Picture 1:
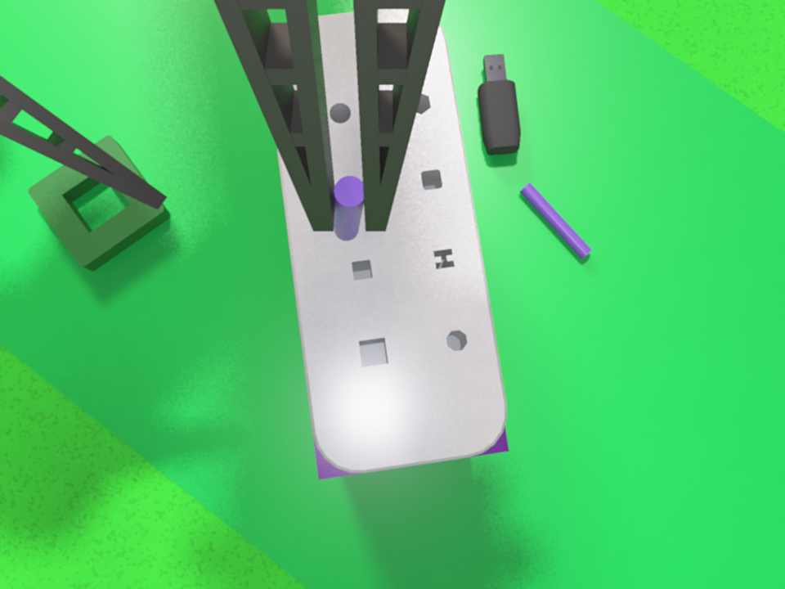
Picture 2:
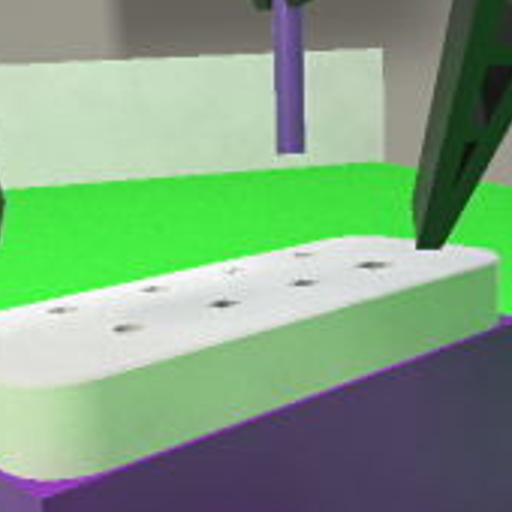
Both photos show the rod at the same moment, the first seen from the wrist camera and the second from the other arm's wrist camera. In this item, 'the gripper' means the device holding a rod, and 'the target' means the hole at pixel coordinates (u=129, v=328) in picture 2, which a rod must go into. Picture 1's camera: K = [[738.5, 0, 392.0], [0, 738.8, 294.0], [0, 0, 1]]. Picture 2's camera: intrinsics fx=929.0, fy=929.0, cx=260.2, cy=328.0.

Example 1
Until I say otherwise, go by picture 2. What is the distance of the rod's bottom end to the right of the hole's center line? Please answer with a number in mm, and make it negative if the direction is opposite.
31.2
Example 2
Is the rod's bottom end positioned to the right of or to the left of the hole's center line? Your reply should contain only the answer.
Right
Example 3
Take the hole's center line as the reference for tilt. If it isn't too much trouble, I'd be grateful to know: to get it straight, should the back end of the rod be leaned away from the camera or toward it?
Toward
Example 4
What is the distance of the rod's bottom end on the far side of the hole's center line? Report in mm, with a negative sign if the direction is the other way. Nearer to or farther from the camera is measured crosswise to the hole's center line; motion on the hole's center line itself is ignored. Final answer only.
22.3
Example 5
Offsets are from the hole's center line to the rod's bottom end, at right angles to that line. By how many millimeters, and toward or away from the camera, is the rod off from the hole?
22.3 mm away from the camera.
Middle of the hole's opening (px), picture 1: (340, 113)
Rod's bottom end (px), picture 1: (346, 228)
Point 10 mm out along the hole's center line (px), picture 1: (338, 97)
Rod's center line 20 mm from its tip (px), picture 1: (348, 210)
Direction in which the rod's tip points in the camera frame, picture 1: [-0.08, 0.09, 0.99]
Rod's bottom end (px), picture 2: (290, 154)
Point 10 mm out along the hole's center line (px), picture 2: (124, 271)
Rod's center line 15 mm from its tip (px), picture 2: (289, 72)
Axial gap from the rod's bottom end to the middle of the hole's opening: 26.4 mm
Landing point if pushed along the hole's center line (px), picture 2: (296, 289)
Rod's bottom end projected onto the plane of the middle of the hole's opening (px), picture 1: (349, 253)
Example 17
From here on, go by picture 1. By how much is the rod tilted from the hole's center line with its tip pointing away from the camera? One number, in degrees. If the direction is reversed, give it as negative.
4
